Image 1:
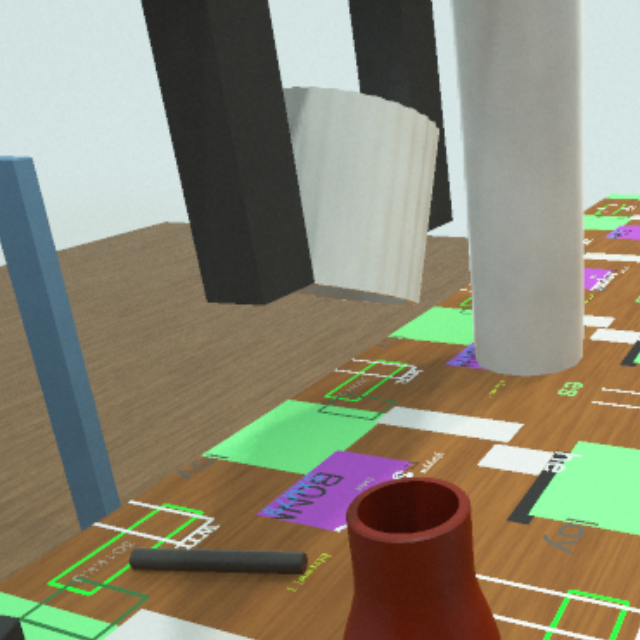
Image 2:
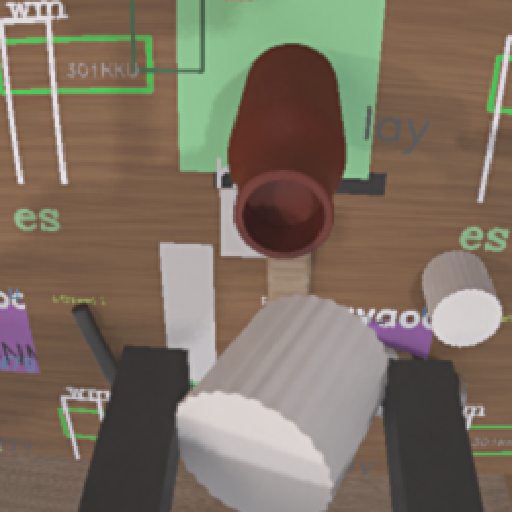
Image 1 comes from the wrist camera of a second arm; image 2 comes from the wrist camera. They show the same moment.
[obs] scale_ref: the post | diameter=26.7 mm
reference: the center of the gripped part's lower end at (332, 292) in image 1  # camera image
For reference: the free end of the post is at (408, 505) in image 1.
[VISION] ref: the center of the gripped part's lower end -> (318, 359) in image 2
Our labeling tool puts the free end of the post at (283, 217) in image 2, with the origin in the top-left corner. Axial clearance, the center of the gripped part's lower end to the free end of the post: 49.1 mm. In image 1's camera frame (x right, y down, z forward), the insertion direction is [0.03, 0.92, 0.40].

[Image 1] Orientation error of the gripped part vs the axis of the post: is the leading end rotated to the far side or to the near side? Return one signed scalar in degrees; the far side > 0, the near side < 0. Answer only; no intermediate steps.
-19.8

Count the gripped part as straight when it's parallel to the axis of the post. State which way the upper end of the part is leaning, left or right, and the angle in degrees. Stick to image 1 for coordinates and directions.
Right, 12.6 degrees

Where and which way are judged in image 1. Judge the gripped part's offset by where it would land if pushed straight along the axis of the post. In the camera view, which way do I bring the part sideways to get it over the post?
To the right

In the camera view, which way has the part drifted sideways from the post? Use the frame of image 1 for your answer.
To the left

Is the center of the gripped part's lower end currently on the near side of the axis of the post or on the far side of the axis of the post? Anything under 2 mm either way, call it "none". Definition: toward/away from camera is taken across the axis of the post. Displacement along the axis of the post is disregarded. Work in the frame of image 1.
Near side

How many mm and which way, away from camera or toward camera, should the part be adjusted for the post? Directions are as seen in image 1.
3.9 mm away from the camera.
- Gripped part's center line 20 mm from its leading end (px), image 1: (345, 184)
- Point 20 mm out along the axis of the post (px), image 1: (400, 421)
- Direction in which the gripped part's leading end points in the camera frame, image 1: [-0.12, 0.99, 0.03]
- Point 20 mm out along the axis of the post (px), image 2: (281, 257)
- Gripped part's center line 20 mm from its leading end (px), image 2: (277, 420)
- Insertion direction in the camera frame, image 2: [0.00, -0.56, 0.83]
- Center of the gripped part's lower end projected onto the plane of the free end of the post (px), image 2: (315, 240)
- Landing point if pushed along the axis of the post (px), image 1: (360, 521)
